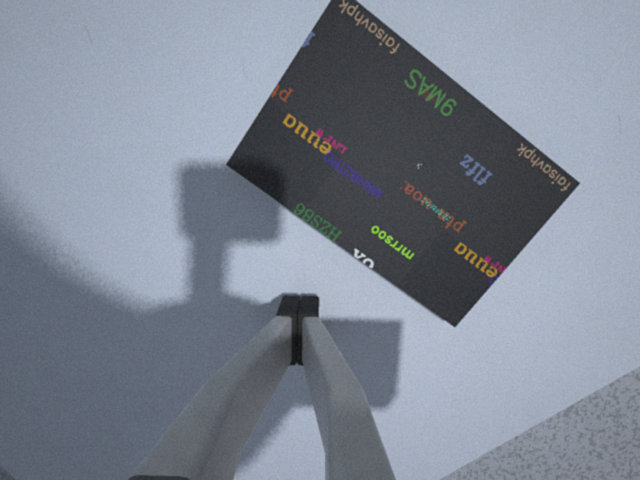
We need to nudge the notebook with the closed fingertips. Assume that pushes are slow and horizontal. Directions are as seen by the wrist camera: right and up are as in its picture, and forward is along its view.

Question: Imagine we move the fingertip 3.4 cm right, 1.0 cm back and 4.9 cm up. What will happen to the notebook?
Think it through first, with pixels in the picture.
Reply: The push goes from (300, 318) to (371, 220).
In the picture, it goes mostly up.
The center of mass is at (399, 174).
The push's line passes through the center of mass.
Pushing up, through the center of mass, slides it with almost no turn.
Answer: It slides along with almost no turn.

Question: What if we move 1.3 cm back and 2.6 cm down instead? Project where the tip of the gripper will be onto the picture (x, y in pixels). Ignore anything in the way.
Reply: (298, 380)

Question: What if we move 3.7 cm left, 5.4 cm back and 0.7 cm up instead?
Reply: (178, 339)

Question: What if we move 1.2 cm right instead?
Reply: (323, 318)
